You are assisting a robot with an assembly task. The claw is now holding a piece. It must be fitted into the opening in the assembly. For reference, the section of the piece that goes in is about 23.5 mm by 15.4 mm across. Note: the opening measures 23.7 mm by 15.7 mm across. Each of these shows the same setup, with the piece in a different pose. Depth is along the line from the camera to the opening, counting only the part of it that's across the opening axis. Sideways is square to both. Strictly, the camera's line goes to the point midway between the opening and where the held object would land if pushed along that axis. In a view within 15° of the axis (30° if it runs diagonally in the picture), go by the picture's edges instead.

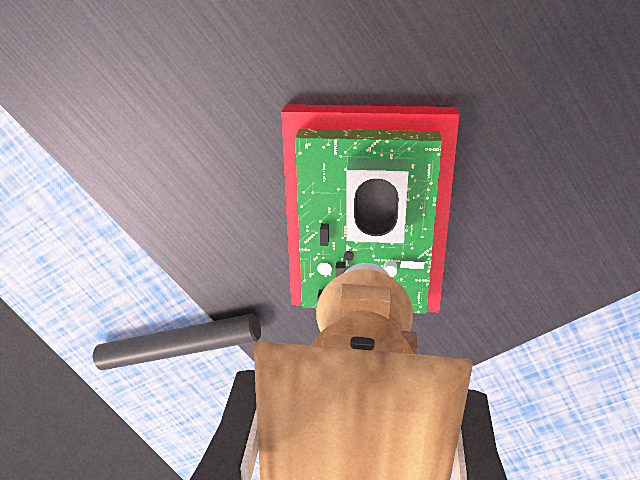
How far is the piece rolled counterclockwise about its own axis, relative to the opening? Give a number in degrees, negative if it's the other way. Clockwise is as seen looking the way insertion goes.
-2

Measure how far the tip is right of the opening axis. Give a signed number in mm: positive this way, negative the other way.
-1.6

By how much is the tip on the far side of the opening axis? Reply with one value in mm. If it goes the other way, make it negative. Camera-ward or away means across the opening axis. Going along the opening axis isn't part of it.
-1.0
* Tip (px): (365, 294)
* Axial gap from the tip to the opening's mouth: 58.8 mm

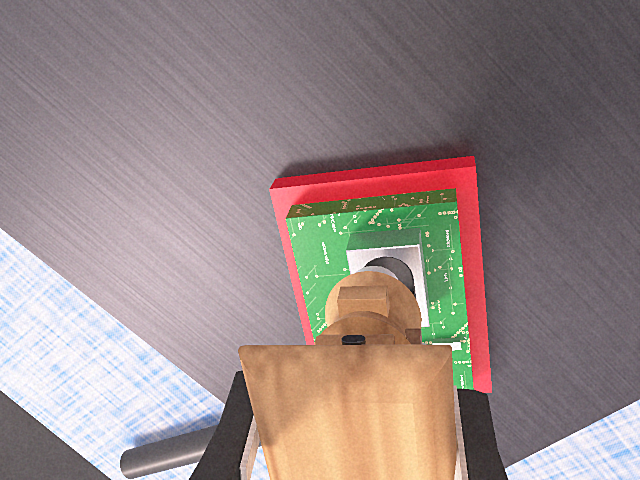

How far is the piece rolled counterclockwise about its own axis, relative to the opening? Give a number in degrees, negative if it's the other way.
-3

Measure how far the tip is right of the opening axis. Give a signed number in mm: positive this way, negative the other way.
-3.4

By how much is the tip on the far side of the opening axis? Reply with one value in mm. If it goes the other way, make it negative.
-5.2
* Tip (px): (376, 298)
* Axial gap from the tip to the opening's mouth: 13.0 mm

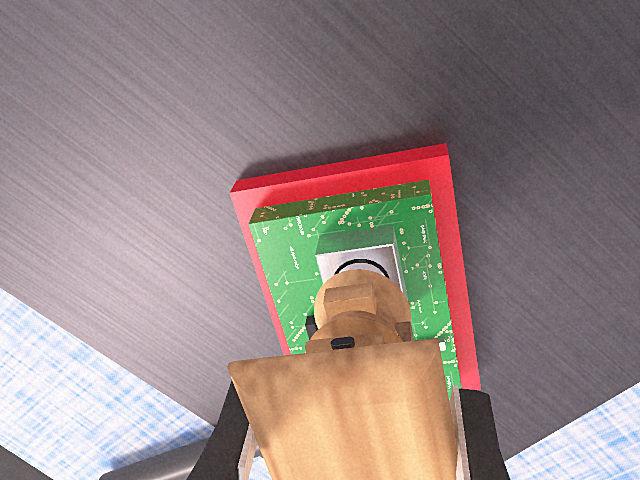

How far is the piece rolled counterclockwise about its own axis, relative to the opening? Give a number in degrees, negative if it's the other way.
0

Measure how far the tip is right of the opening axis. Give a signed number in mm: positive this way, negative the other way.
0.0

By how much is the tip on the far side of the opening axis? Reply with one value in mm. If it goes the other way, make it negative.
0.0
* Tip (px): (363, 294)
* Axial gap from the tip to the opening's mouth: 0.2 mm

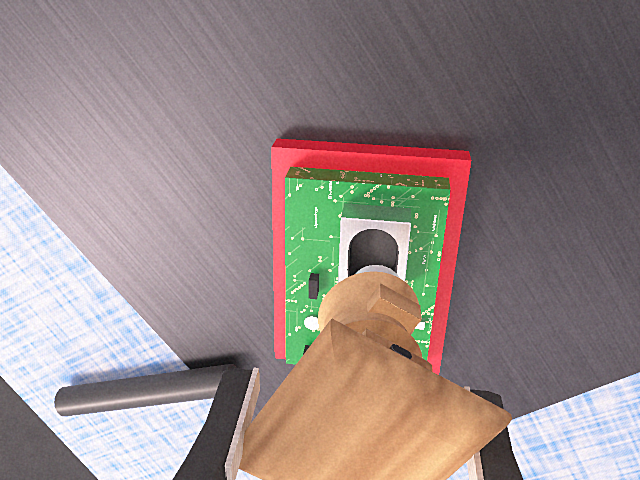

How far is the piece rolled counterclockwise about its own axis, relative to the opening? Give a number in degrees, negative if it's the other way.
-29

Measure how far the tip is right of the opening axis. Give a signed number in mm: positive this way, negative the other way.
0.1

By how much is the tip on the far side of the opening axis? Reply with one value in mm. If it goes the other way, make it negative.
-3.1
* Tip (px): (369, 294)
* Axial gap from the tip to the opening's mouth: 25.1 mm

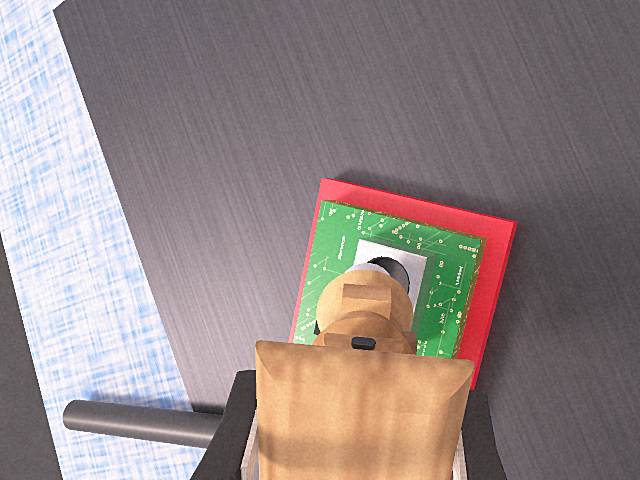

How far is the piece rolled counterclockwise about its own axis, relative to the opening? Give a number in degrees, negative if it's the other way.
4

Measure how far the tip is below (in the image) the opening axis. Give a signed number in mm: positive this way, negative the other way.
-2.0

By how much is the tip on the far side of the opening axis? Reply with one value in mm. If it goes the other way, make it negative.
0.1
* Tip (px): (365, 294)
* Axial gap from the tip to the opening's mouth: 10.5 mm

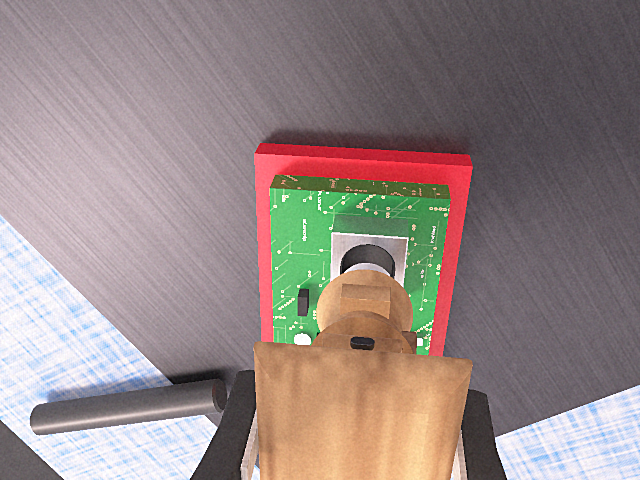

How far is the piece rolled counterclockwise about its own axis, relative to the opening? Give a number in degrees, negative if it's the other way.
0

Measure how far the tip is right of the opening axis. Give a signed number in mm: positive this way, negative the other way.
0.0

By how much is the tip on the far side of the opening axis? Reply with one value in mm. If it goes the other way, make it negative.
0.0
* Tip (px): (365, 294)
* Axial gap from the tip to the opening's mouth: 8.5 mm

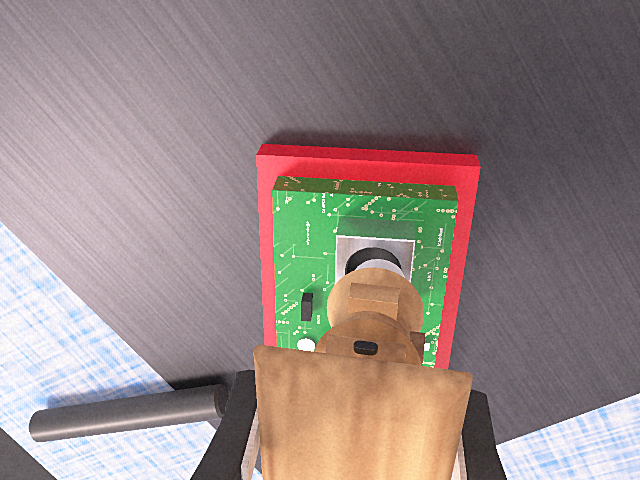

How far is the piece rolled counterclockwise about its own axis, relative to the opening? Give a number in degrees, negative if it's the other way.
0

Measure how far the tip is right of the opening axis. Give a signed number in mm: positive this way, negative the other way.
1.8

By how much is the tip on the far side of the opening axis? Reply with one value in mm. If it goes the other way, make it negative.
-0.4
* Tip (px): (378, 290)
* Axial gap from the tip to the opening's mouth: 4.3 mm

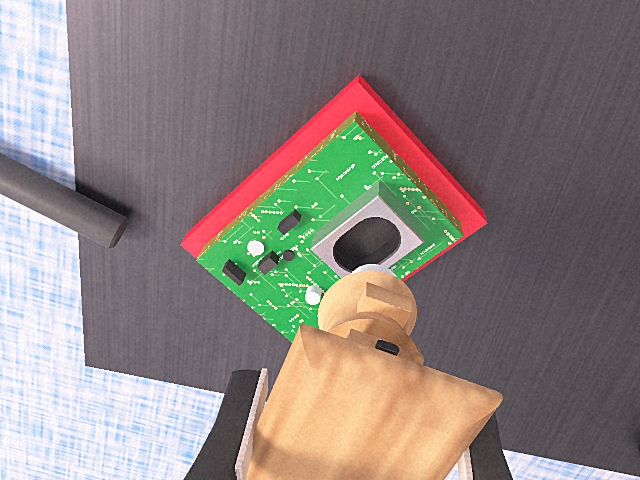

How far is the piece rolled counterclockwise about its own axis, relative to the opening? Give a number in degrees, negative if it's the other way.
26

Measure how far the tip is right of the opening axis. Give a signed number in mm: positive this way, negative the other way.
1.6

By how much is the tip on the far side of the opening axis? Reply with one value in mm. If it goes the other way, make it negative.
1.1
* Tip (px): (368, 294)
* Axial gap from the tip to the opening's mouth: 26.2 mm
